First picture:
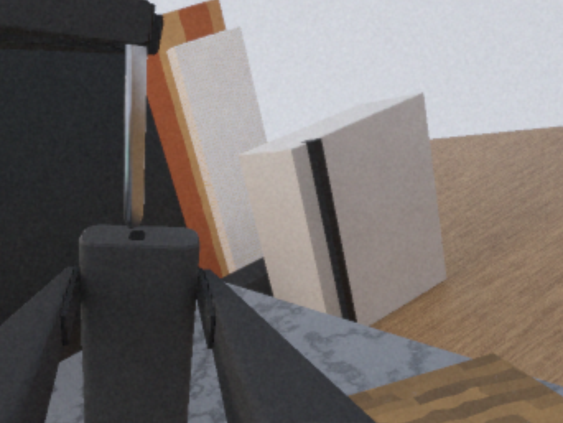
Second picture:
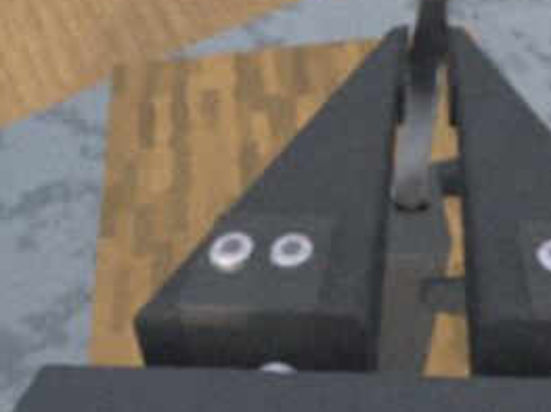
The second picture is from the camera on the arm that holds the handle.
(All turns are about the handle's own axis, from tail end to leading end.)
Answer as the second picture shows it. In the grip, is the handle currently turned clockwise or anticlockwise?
clockwise
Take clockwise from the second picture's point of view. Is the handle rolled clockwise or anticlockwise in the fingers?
clockwise
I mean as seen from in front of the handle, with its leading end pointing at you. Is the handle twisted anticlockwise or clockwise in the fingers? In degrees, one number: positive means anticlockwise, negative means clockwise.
17
